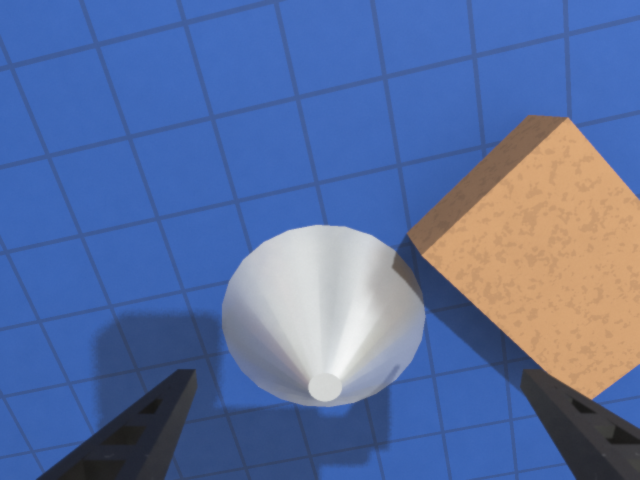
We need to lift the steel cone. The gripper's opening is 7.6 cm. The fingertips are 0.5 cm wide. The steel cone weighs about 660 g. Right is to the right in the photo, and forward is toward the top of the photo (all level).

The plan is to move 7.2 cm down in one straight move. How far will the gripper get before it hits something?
About 4.7 cm
